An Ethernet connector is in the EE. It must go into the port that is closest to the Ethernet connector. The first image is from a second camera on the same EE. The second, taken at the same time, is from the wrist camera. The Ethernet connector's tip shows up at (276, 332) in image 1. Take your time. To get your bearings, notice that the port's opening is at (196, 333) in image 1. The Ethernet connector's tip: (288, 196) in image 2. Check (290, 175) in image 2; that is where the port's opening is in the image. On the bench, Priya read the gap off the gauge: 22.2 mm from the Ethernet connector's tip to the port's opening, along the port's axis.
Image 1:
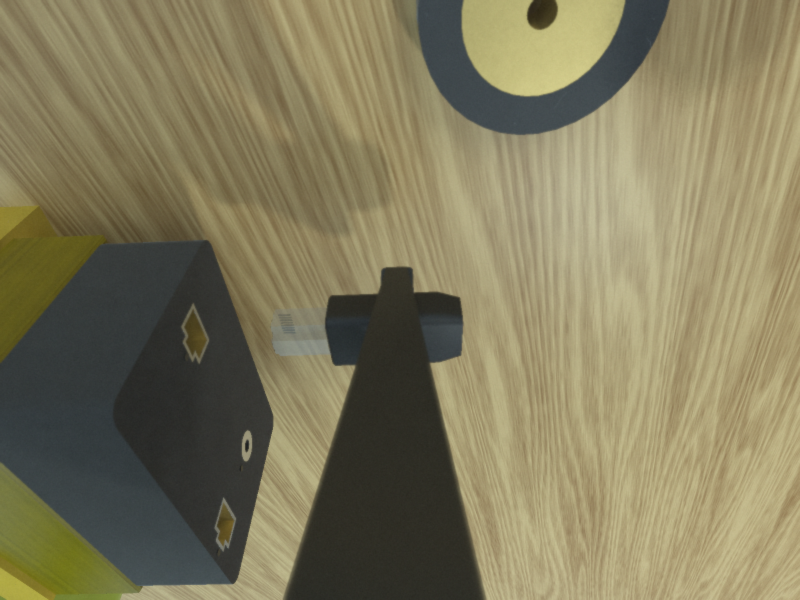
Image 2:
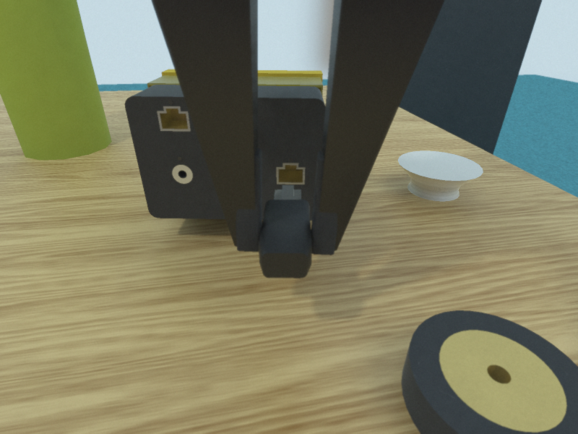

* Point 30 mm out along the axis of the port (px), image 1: (304, 330)
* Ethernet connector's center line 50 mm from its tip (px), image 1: (459, 326)
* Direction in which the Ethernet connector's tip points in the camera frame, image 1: [-1.00, 0.04, 0.03]
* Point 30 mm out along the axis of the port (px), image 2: (289, 203)
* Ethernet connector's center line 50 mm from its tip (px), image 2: (284, 265)
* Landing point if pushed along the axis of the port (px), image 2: (289, 176)
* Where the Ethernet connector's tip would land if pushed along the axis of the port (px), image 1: (197, 335)

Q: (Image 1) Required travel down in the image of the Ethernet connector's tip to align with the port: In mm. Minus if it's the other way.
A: -0.5

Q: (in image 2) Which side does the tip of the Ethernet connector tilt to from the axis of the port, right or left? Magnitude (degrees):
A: 0°
